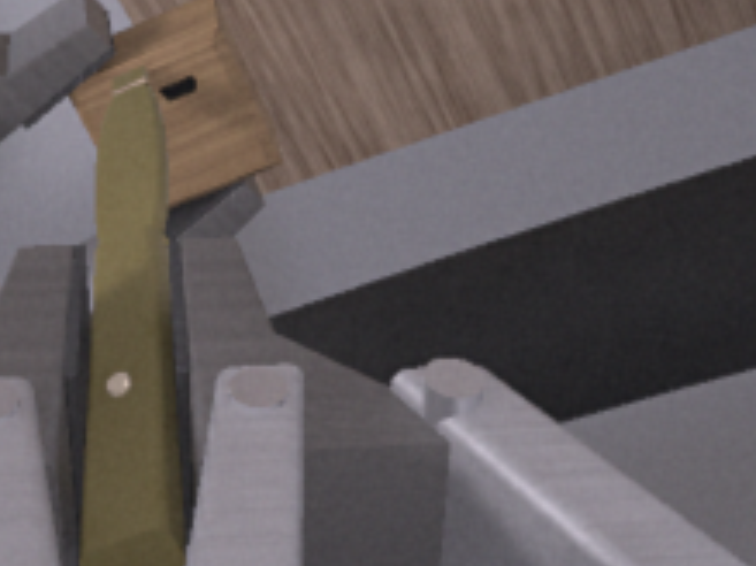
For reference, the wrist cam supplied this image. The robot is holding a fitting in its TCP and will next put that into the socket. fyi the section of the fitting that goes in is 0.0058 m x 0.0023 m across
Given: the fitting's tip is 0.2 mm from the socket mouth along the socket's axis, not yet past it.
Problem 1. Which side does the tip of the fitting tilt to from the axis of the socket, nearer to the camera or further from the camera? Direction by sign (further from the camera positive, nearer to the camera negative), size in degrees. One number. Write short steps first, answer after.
Tip at [131, 77]
50 mm back along its center line: [131, 261]
If it were straight, that would be at [124, 266]
The difference has a component of 5.4 px nearer to the camera
At about 7.33 px/mm, that's 5.4 / 7.33 = 0.7 mm
Its rear end leans asin(0.7 / 50) = 1° that way, so its tip points further from the camera
Final answer: 1
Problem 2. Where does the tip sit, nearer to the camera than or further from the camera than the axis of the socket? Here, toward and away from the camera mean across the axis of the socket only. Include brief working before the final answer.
Tip at [131, 77], socket at [179, 89]
Gap along the axis ≈ 0.2 mm
Pushed straight in, it lands at [131, 76]
Its miss has a component of 13.1 px nearer to the camera
Scale that way ≈ 5.72 px/mm
Offset = 13.1 / 5.72 = 2.3 mm
Final answer: nearer
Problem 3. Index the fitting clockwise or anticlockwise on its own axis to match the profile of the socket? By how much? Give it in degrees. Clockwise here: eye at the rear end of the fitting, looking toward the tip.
clockwise, 1 degree
